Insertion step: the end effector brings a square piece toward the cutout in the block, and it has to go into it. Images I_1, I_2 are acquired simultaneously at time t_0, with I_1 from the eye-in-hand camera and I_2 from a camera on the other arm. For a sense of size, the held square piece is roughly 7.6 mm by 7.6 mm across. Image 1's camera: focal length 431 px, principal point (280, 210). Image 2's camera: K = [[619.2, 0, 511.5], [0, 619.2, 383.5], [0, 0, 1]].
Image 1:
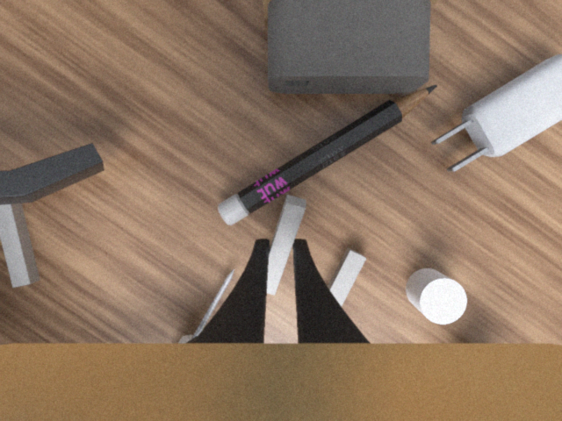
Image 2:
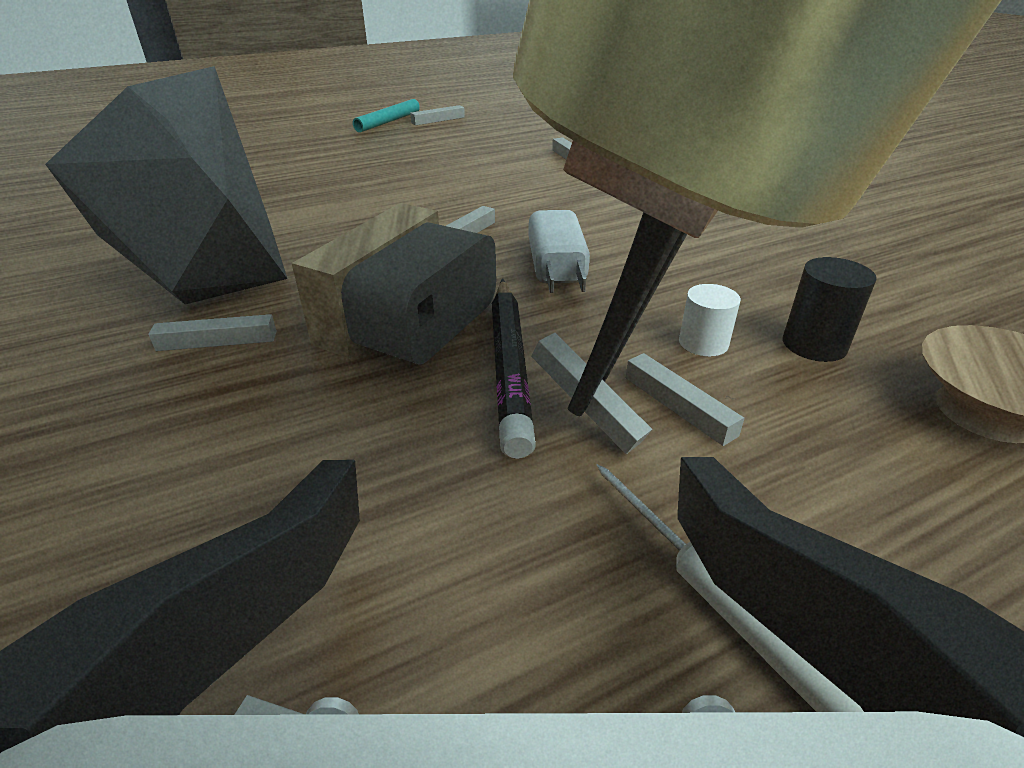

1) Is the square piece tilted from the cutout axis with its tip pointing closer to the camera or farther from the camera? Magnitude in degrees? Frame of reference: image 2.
Farther, 1°
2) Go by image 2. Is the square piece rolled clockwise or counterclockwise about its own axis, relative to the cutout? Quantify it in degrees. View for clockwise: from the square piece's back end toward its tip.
0°
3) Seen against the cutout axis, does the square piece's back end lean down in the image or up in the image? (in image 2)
Down
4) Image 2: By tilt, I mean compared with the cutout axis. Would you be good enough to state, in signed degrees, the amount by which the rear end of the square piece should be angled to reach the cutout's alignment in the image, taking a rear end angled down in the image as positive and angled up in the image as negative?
-28°
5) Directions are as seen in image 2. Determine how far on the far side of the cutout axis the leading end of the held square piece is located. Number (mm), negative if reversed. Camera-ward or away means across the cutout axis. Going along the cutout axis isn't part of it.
0.1
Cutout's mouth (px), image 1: (296, 83)
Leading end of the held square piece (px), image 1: (296, 201)
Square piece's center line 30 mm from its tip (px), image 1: (274, 265)
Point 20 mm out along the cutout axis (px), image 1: (296, 138)
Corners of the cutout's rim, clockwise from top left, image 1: (284, 80), (309, 80), (307, 85), (284, 85)
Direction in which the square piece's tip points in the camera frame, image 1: [0.28, -0.86, -0.43]
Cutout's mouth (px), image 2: (426, 310)
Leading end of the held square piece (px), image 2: (543, 344)
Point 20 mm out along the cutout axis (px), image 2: (477, 325)
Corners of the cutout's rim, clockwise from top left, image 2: (417, 304), (432, 293), (434, 315), (419, 327)
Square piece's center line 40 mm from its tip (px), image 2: (636, 439)
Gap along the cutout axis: 43.2 mm
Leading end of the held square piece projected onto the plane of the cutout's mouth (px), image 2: (426, 310)
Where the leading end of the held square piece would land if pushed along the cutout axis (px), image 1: (296, 83)
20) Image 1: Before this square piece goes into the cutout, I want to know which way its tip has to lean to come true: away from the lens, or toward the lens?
Away from the lens
